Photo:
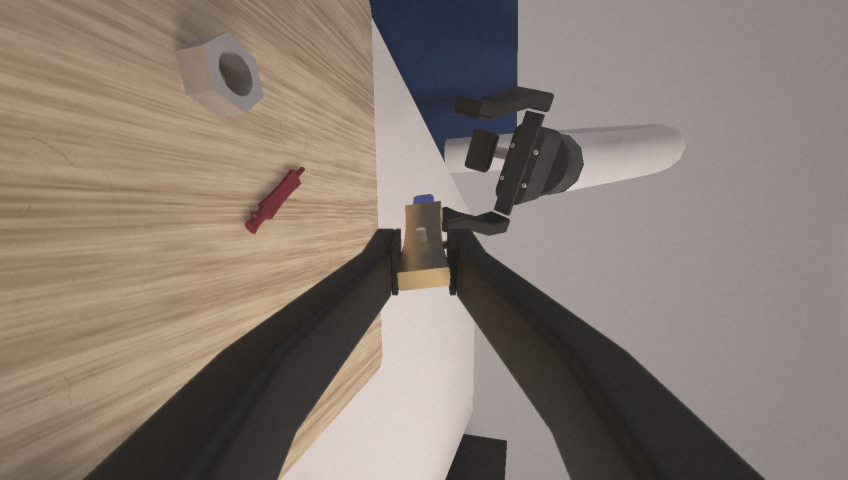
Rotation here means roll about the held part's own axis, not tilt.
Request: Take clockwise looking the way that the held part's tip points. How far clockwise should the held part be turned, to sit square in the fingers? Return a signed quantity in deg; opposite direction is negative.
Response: +8

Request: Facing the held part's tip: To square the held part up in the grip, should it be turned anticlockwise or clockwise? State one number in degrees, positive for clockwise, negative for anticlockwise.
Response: -8

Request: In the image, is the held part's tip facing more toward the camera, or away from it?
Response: Away

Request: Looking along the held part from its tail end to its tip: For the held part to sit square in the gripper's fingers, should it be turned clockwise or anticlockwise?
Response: Clockwise
